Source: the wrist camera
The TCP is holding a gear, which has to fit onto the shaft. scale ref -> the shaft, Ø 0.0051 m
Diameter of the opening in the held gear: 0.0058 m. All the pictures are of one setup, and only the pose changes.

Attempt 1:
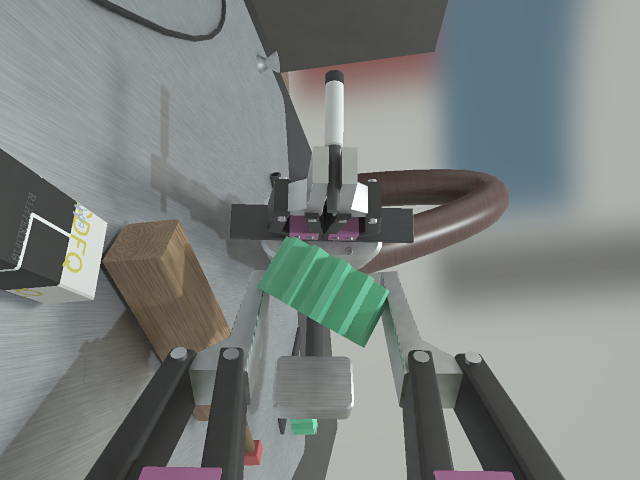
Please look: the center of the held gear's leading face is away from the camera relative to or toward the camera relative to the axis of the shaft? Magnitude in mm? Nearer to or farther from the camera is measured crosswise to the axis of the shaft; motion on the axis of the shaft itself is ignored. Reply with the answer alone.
Toward, 1 mm
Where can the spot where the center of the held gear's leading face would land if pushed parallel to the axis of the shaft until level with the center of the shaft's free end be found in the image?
(338, 210)

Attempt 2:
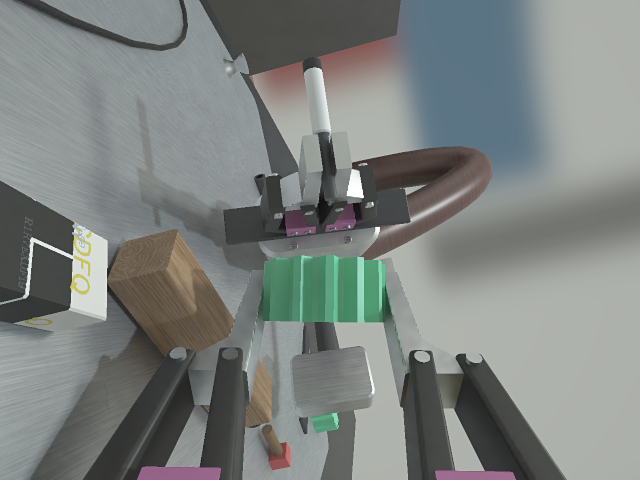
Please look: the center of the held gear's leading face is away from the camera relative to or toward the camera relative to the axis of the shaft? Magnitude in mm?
Away, 1 mm
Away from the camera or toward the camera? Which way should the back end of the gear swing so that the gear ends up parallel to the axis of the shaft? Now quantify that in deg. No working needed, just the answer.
Away, 1°
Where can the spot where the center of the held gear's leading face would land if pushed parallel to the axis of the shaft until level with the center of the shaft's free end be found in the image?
(316, 202)

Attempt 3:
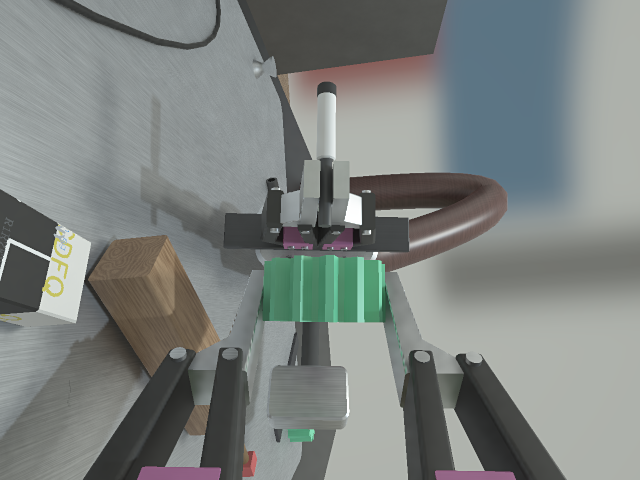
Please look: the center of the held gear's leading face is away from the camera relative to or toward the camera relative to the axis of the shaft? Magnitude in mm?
0 mm
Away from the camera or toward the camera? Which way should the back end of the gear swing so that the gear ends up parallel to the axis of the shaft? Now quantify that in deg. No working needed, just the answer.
0°
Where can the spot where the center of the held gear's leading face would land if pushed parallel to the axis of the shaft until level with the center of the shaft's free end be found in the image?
(325, 226)

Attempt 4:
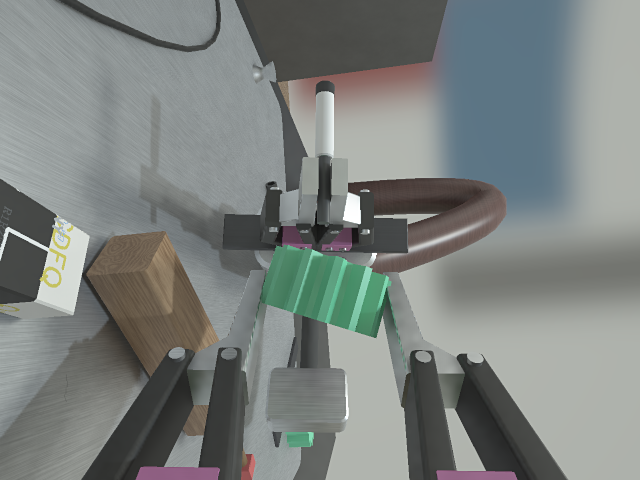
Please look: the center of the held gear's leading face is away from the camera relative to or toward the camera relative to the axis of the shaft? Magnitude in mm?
0 mm
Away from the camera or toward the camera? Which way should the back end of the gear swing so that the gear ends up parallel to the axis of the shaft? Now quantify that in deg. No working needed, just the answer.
Toward, 1°
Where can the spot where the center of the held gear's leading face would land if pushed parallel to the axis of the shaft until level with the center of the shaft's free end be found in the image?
(333, 223)

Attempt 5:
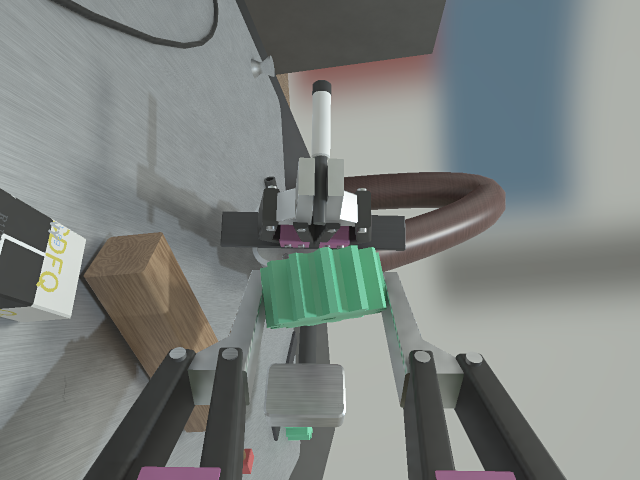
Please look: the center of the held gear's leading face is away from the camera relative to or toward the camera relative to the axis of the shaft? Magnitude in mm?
0 mm
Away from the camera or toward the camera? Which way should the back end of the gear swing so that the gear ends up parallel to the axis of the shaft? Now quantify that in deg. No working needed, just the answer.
Away, 5°
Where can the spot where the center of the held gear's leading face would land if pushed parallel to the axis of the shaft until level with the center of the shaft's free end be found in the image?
(320, 223)

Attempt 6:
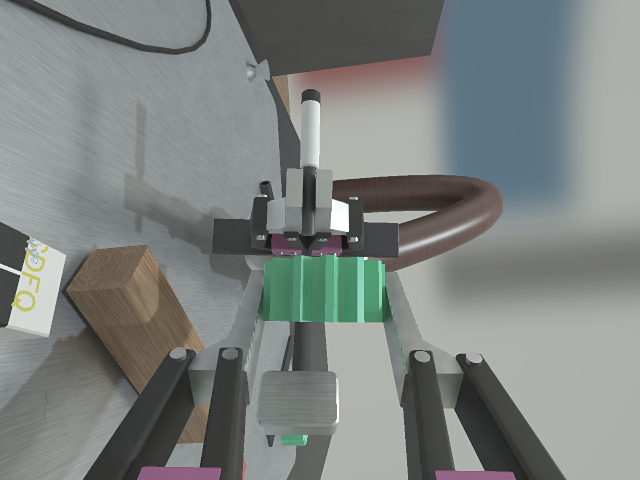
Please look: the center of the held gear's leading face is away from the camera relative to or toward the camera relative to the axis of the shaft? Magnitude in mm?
0 mm
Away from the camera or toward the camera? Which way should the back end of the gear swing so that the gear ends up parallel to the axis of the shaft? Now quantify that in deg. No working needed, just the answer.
0°
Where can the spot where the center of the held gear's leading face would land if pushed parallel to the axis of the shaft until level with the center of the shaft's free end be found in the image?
(324, 235)
